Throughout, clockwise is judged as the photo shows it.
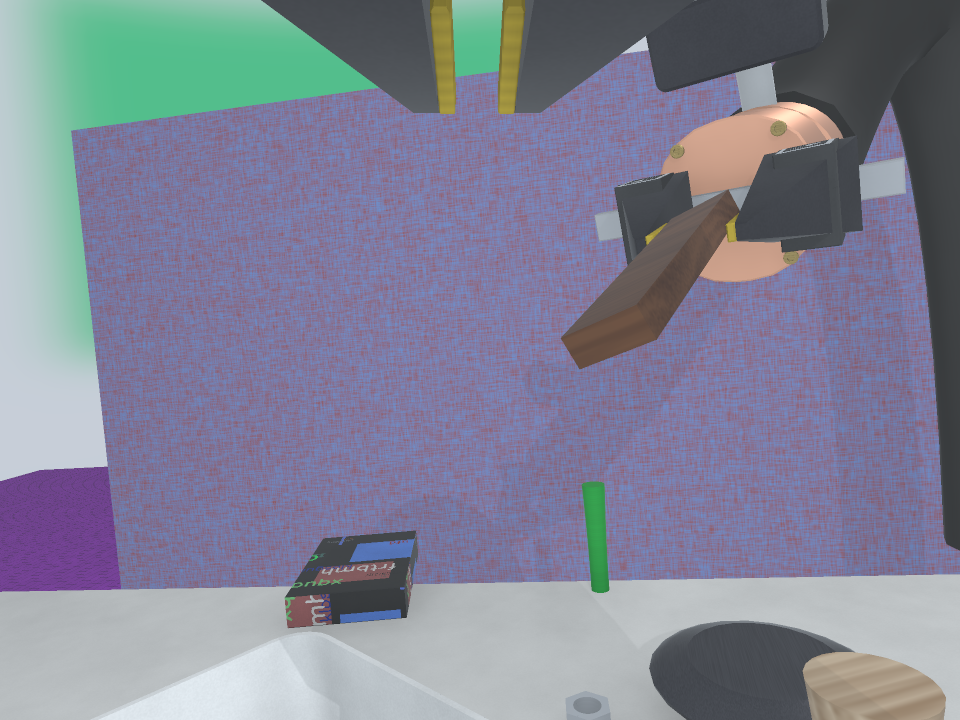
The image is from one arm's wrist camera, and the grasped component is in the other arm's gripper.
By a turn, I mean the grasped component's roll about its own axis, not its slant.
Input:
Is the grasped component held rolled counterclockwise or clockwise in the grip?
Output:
counterclockwise
